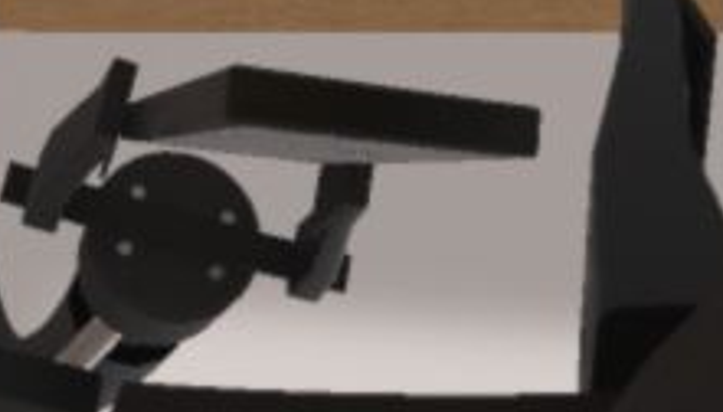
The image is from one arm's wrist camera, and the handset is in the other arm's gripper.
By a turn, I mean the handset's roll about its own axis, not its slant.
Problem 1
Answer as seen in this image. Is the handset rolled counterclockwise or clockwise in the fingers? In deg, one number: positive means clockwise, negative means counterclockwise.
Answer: -9
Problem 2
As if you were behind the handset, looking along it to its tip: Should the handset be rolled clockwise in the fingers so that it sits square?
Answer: no
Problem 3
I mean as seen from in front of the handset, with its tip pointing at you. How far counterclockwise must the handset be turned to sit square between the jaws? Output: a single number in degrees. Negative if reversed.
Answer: -9
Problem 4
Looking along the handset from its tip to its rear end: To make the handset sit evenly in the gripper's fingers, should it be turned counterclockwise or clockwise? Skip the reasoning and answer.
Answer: clockwise
